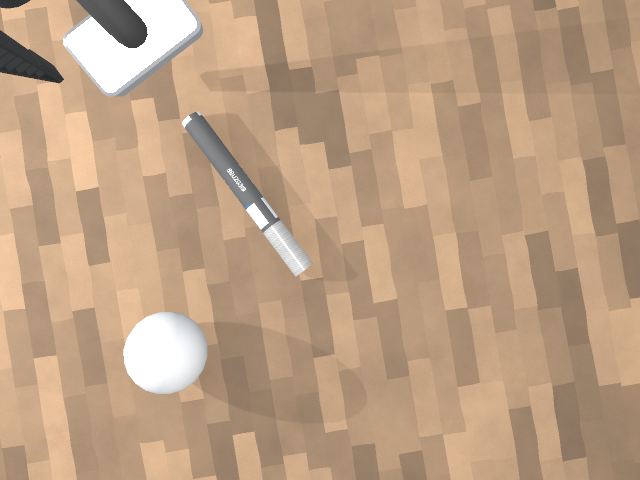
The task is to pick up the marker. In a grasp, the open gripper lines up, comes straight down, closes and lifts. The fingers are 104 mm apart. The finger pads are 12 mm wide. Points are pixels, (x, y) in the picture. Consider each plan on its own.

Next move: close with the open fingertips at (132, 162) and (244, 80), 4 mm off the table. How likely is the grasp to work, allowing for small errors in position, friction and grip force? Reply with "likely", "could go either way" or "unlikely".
likely

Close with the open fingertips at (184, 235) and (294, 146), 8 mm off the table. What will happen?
It's held firmly, and lifts cleanly.

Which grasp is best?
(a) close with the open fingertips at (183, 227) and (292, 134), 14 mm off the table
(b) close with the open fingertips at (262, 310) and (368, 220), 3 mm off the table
(b)

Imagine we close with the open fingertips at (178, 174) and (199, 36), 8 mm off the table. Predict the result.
A finger catches its edge, and pushes it aside.

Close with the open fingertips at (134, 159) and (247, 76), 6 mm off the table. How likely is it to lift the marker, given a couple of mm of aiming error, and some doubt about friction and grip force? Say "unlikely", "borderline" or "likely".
likely

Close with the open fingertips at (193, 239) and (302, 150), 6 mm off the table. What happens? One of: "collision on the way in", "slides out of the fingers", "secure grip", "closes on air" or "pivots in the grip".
secure grip

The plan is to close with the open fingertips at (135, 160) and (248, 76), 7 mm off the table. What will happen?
It's held firmly, and lifts cleanly.
